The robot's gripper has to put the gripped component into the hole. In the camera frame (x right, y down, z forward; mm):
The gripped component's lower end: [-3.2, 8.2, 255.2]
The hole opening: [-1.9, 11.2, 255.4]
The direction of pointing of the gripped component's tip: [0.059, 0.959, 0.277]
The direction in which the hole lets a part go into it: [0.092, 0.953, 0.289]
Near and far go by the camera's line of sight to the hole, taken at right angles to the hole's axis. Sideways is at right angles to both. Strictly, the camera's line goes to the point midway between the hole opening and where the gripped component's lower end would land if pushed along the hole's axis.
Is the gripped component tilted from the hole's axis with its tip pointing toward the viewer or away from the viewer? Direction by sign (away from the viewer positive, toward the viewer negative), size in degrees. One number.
-1
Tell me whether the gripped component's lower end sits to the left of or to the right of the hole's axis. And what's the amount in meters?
0.0010 m left
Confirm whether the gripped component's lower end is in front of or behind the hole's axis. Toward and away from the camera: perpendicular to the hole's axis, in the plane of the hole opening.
Behind
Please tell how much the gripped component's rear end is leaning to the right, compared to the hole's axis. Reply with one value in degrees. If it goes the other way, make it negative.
2
